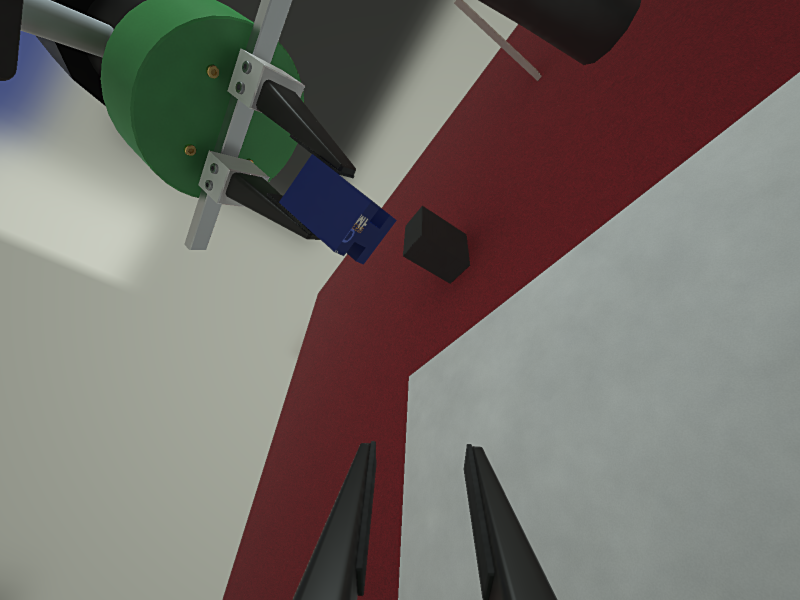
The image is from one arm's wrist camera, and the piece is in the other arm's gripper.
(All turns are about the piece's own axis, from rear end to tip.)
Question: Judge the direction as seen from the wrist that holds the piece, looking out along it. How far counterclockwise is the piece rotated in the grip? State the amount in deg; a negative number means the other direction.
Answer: 15.4
